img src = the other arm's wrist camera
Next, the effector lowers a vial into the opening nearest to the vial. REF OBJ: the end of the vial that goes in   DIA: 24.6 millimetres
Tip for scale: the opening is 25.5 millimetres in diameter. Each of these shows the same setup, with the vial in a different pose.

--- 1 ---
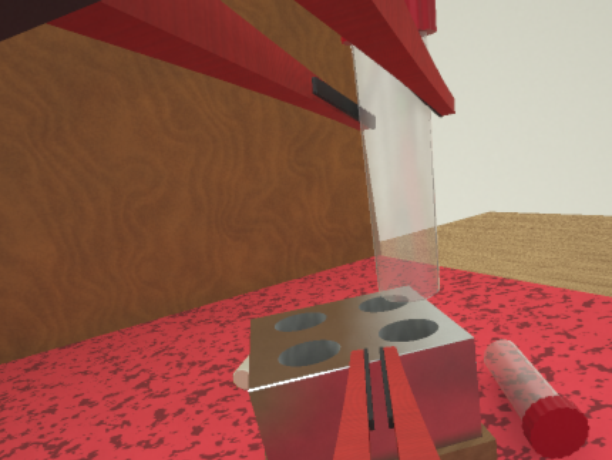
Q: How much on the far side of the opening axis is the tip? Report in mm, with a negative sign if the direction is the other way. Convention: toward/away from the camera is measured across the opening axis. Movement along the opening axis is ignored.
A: -1

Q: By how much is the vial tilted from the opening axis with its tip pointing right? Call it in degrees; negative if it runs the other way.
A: -3

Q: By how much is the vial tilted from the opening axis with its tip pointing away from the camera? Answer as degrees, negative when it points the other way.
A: 4

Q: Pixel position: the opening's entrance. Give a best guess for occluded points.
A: (408, 329)

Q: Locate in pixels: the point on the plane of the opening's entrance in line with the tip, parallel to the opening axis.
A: (414, 330)

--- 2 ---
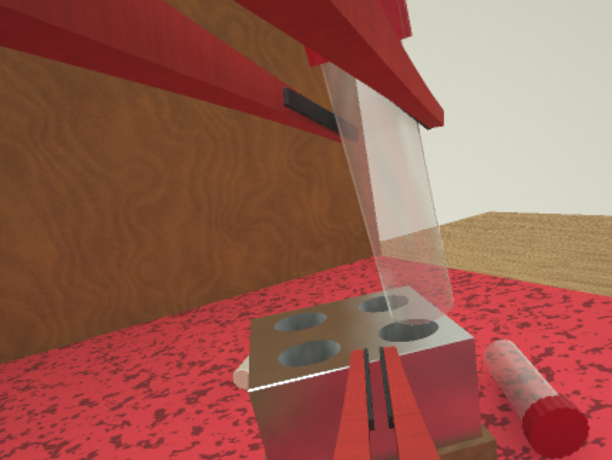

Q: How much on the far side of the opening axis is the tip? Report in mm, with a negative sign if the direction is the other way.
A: -12

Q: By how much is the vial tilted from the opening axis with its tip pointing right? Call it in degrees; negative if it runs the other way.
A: 6

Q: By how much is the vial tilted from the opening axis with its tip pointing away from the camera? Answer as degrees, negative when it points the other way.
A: 10

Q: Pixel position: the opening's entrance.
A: (408, 329)

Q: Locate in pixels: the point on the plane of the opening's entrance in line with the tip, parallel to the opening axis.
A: (425, 339)

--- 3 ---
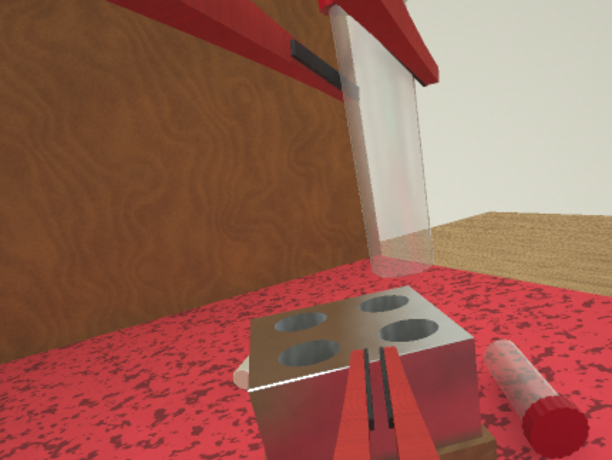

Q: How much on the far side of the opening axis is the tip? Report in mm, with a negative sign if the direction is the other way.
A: -2

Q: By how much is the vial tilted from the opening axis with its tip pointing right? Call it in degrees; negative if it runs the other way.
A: 0

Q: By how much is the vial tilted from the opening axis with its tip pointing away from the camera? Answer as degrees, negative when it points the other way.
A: 3

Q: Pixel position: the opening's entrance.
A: (408, 329)

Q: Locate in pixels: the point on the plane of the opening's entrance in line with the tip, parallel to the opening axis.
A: (411, 330)

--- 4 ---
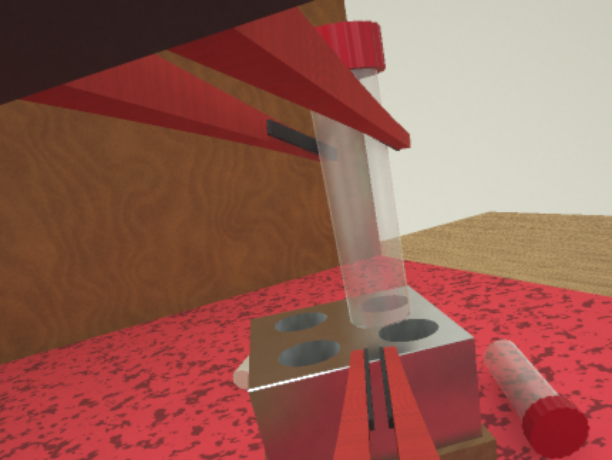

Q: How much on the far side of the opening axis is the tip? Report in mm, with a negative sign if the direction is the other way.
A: -4

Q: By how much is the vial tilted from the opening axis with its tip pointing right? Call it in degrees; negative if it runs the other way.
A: 0

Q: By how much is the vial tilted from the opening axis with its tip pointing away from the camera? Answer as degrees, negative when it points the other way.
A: 0

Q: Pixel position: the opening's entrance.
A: (408, 329)

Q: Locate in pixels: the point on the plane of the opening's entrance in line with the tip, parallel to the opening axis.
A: (383, 336)

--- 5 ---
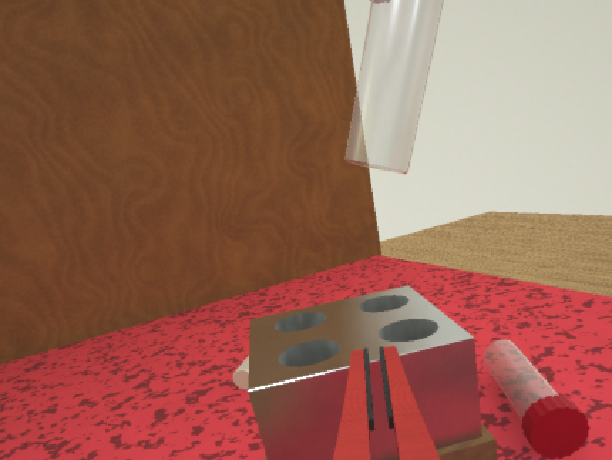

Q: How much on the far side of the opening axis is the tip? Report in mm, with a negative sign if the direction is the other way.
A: 6

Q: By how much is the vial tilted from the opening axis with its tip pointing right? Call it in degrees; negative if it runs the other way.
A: -20

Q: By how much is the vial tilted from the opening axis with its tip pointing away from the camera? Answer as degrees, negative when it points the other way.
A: -4

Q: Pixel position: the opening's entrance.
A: (408, 329)

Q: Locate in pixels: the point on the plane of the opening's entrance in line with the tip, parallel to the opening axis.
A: (398, 325)

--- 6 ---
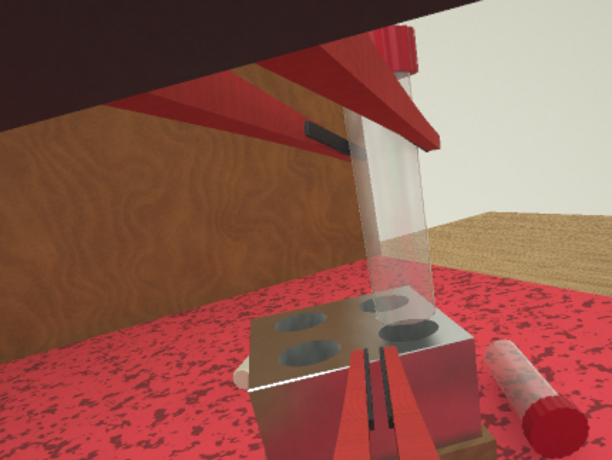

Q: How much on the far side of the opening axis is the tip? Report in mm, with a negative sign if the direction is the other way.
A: 0

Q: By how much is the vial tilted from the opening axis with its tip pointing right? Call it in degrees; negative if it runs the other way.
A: 0

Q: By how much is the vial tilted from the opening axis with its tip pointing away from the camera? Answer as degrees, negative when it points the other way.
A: 0

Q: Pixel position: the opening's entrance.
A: (408, 329)

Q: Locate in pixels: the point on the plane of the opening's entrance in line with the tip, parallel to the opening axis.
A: (408, 329)

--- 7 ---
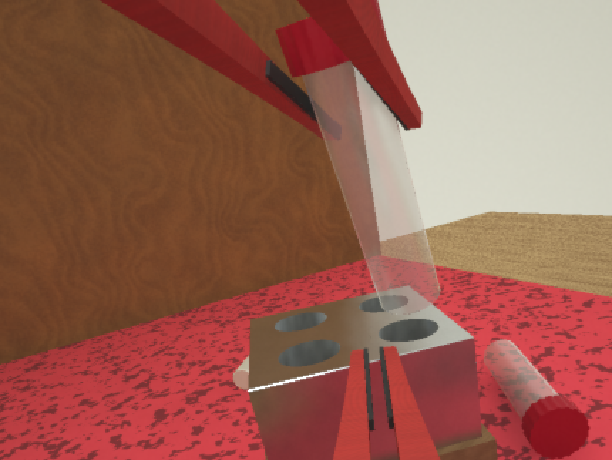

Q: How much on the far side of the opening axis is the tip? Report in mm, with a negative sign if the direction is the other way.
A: -1

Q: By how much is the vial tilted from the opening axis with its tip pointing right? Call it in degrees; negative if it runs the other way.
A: 8

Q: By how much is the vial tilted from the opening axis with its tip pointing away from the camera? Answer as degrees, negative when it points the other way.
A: 14

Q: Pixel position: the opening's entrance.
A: (408, 329)

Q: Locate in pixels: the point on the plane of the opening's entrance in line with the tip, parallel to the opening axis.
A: (414, 330)
